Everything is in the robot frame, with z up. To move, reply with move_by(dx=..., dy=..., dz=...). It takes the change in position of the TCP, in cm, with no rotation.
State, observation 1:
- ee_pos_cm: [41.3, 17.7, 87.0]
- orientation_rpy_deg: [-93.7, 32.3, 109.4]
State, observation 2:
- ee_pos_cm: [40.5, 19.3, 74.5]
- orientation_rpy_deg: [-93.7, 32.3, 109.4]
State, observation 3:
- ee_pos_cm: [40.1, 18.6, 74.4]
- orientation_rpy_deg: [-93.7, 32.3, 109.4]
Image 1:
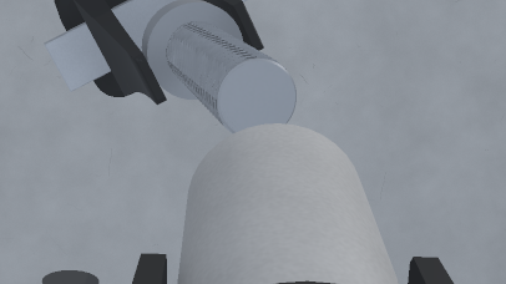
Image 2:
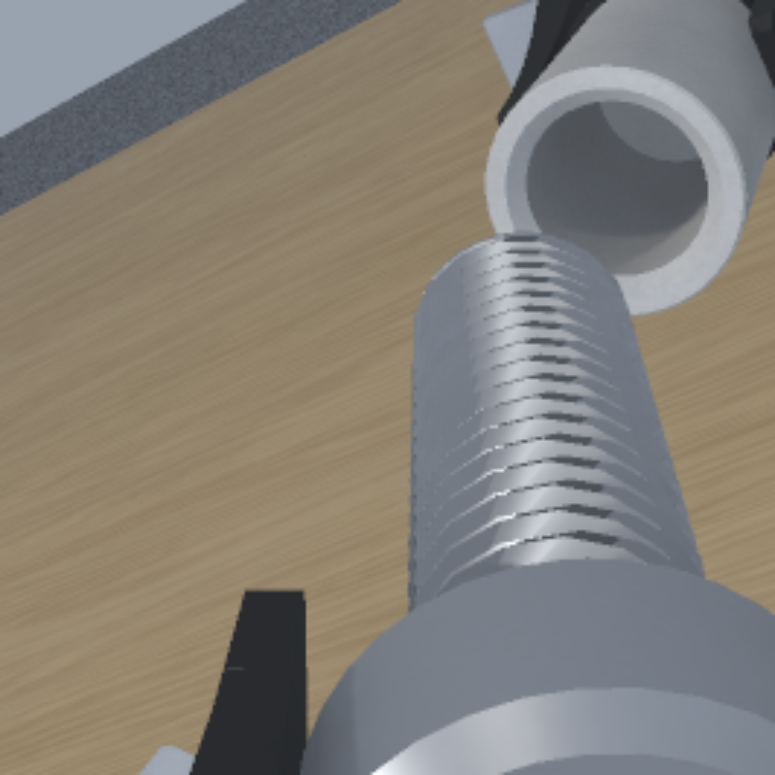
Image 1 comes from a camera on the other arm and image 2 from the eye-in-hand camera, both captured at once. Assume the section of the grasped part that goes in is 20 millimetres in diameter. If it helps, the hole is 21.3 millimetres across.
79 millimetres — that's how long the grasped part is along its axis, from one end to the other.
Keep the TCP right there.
move_by(dx=0.0, dy=0.0, dz=0.0)
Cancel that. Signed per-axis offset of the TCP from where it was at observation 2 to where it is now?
[-0.4, -0.7, -0.1]
